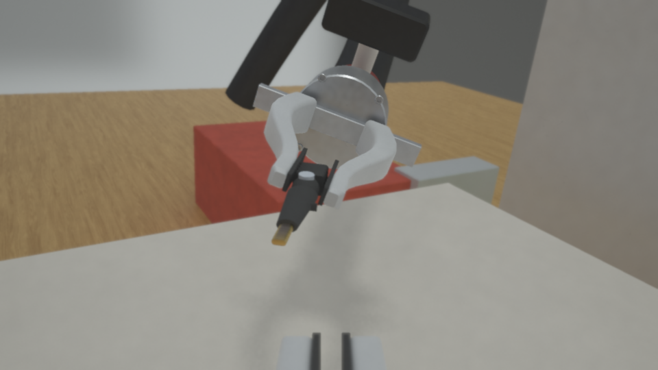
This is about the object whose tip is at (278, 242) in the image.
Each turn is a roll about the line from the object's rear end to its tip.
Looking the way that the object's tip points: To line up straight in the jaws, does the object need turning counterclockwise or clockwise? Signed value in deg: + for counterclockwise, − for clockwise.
+15
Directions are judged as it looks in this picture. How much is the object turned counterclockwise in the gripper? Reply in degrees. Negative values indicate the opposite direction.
+15
